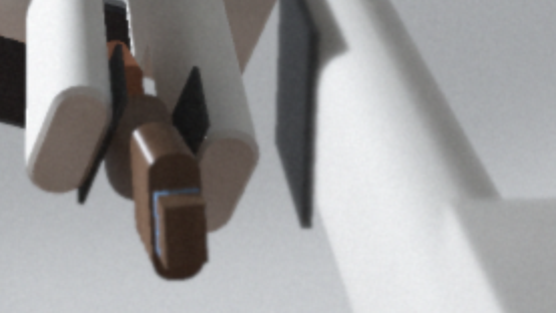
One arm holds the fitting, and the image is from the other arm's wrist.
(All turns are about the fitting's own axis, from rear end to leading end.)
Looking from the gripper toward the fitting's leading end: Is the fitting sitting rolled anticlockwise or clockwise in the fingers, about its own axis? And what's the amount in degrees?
22 deg clockwise
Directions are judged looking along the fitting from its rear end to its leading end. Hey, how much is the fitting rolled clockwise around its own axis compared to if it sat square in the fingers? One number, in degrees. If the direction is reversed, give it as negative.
22
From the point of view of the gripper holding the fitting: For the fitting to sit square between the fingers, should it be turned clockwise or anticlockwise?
anticlockwise
